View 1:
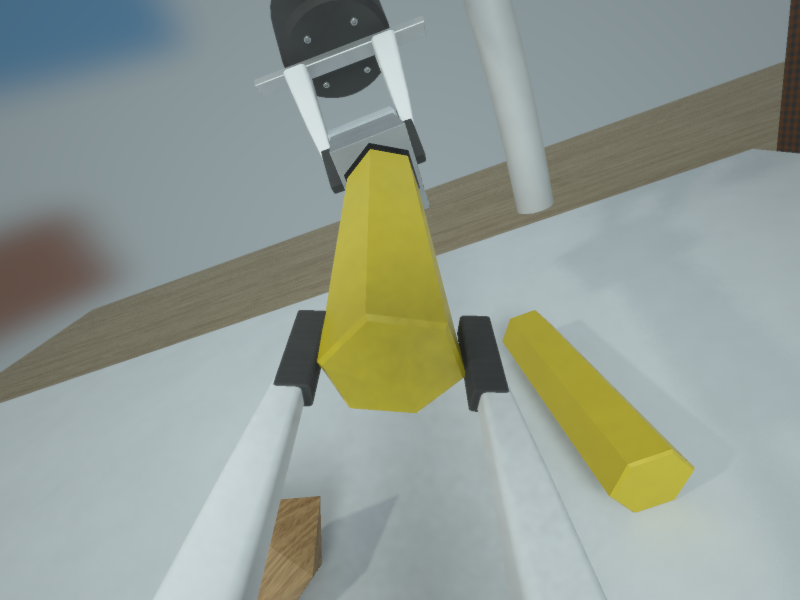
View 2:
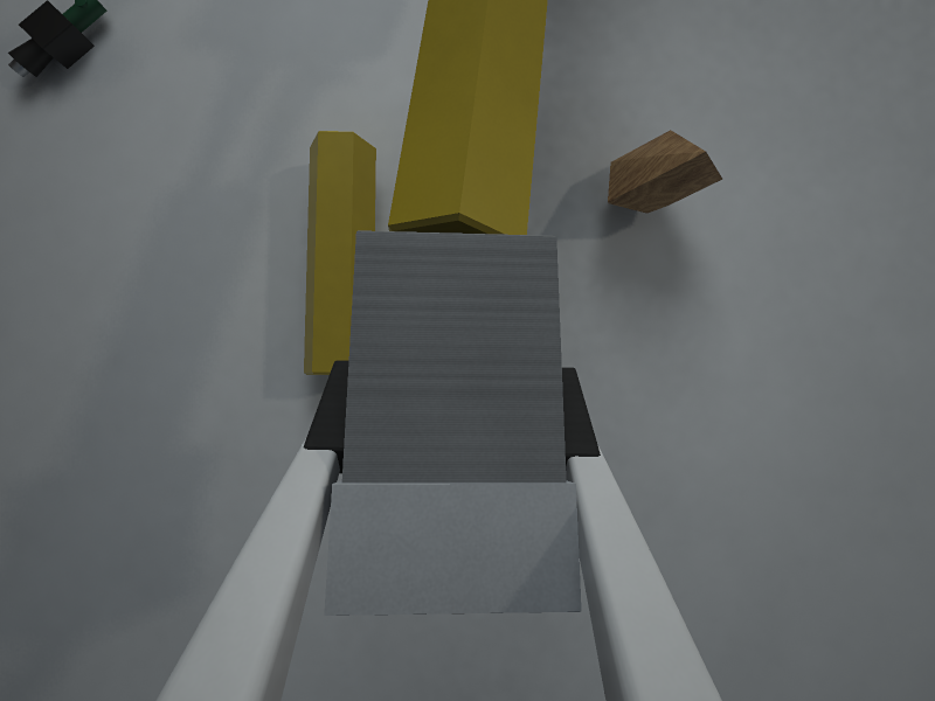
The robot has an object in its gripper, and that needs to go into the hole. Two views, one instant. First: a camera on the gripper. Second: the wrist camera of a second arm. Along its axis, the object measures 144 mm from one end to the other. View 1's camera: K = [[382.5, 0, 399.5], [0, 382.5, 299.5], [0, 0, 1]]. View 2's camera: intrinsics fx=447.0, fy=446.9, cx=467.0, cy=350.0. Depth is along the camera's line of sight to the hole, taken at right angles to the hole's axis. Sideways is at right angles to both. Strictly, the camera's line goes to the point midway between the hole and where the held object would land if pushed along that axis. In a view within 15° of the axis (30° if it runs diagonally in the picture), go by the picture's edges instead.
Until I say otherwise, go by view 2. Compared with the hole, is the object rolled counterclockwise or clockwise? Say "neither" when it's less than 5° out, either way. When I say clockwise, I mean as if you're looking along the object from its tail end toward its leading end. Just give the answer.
neither
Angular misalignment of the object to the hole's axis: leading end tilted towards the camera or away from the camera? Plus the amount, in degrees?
Towards, 3°
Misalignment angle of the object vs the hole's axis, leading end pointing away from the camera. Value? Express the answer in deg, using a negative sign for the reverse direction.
-3
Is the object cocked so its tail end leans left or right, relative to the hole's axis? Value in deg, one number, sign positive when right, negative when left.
6
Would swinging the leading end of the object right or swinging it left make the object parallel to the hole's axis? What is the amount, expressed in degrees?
Right, 6°
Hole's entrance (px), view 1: [382, 181]
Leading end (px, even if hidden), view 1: [383, 183]
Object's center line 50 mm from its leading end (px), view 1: [385, 221]
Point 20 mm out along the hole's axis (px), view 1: [386, 191]
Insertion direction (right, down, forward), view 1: [-0.14, -0.52, 0.84]
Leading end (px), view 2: [455, 257]
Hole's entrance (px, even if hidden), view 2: [455, 274]
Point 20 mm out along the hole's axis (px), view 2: [455, 207]
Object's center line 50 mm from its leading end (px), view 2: [474, 109]
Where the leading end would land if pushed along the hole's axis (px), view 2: [455, 274]
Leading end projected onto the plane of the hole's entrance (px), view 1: [382, 181]
